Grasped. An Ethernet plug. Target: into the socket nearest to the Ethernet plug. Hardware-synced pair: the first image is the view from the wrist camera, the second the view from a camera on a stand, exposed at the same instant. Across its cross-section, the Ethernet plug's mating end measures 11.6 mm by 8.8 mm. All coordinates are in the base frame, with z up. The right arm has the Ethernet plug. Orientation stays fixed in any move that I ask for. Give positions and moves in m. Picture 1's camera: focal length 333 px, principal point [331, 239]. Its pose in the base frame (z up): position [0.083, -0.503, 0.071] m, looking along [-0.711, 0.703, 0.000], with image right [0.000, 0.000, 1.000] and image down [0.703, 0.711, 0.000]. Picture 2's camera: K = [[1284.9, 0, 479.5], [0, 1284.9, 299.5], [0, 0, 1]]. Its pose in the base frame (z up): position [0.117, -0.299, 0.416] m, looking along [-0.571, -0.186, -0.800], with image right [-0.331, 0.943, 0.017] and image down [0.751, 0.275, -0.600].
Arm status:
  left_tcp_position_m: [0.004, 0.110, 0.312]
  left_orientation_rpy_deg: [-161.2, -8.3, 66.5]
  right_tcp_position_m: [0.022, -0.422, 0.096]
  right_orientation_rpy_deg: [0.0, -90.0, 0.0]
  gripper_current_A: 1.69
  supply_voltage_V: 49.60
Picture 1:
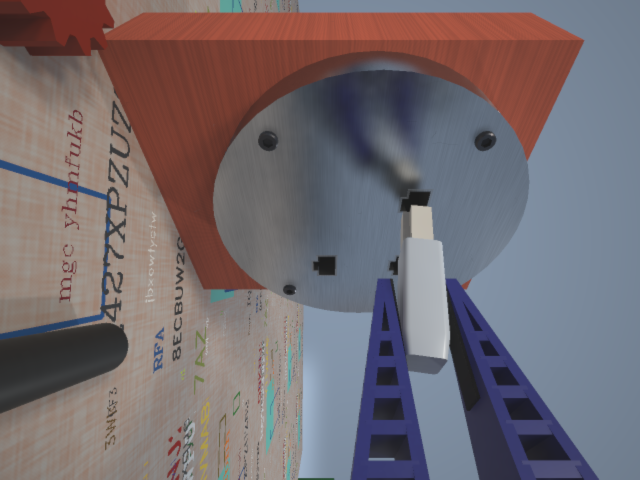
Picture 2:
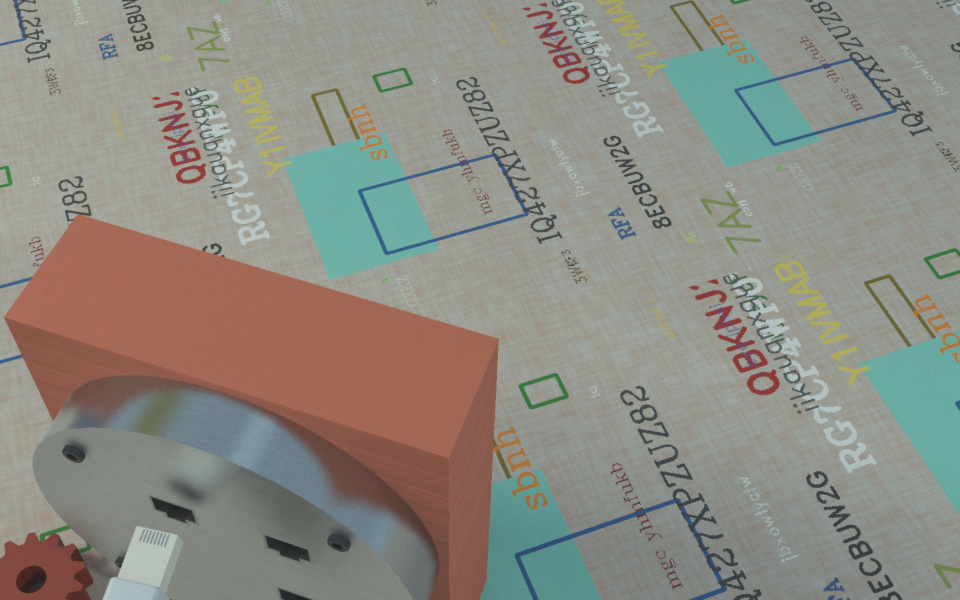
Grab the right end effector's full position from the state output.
[0.022, -0.422, 0.096]
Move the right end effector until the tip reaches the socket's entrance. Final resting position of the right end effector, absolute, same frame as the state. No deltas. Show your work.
Now at [0.022, -0.422, 0.096]
Move by [-0.007, 0.000, 0.001]
x: 0.022 - 0.007 = 0.015
y: -0.422 + 0.000 = -0.422
z: 0.096 + 0.001 = 0.097
Final answer: [0.015, -0.422, 0.097]
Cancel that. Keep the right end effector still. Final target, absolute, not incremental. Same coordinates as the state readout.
[0.022, -0.422, 0.096]
